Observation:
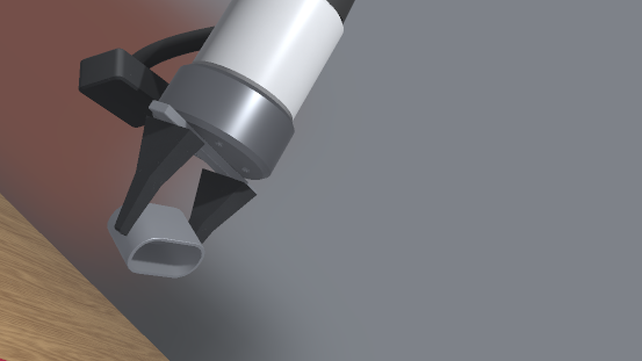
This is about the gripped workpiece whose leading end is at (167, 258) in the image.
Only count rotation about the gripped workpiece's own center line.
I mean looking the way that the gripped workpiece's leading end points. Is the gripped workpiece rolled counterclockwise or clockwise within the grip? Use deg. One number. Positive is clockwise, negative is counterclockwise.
24

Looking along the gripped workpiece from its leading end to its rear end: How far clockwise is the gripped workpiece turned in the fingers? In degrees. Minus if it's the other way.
-24
